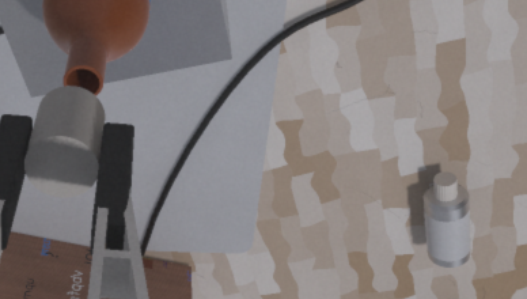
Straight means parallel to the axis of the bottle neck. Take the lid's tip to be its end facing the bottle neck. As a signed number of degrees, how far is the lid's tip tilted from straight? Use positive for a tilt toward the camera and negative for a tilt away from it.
-5°
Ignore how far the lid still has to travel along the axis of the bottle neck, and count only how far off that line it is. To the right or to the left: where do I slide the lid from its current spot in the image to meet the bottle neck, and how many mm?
To the right, 1 mm
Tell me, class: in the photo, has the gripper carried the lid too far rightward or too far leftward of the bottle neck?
It has carried it too far leftward.
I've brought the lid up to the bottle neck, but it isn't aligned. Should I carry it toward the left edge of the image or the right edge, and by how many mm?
The right edge, 1 mm
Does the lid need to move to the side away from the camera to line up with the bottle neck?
Yes
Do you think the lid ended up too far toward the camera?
Yes
